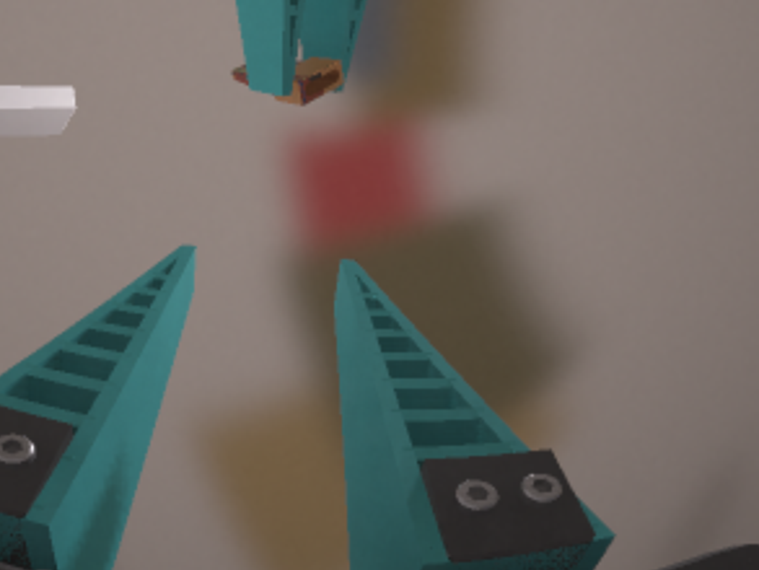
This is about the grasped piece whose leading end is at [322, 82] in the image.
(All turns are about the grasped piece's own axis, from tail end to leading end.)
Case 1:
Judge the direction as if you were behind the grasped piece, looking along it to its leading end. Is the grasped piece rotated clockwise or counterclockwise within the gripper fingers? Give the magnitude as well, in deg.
Clockwise, 18°
